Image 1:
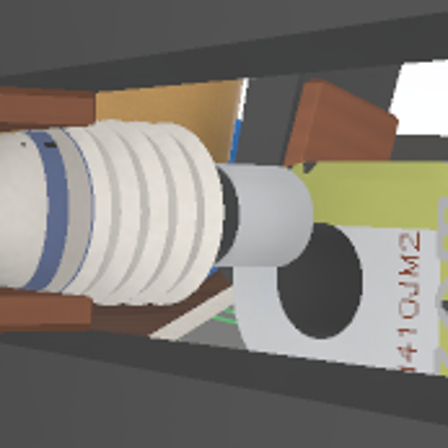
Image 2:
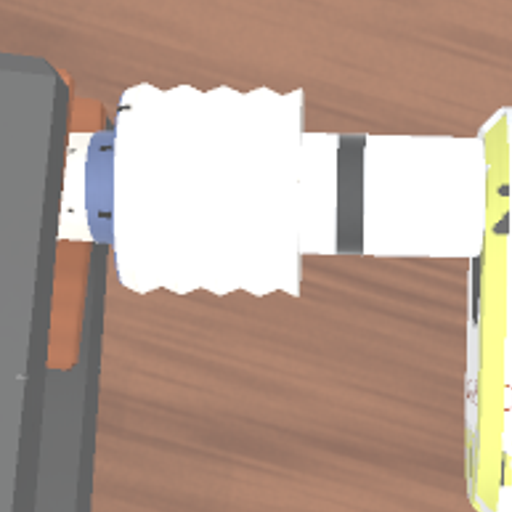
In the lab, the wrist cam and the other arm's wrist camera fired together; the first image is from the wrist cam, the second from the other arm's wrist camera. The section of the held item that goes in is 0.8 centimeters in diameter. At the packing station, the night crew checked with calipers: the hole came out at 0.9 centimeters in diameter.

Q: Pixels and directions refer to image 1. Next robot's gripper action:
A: Shift the held item 5.0 mm down in the image and 4.1 mm toward the camera. Then guide it straight in.
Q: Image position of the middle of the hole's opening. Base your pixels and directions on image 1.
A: [318, 280]
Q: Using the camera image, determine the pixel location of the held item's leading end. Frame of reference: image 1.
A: [278, 216]
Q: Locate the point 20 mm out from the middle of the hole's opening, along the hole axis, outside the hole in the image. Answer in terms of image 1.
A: [111, 282]
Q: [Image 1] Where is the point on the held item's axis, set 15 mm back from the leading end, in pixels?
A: [129, 212]
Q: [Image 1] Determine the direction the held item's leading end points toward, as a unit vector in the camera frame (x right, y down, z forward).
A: [0.87, 0.03, 0.49]
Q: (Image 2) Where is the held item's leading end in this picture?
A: [480, 198]
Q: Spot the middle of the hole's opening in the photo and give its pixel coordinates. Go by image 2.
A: [476, 264]
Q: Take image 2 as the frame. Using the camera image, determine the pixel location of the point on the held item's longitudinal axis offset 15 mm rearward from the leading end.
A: [254, 191]
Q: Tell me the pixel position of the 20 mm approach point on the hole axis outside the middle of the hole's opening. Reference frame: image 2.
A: [186, 256]
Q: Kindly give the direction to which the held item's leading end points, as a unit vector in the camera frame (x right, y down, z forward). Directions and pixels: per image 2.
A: [0.99, 0.02, 0.10]
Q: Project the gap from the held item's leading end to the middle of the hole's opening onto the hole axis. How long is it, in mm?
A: 0.2 mm
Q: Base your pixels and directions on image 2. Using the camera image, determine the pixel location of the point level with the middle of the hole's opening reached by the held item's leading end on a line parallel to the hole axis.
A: [483, 198]
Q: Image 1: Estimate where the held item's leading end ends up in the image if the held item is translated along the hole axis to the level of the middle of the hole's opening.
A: [279, 216]
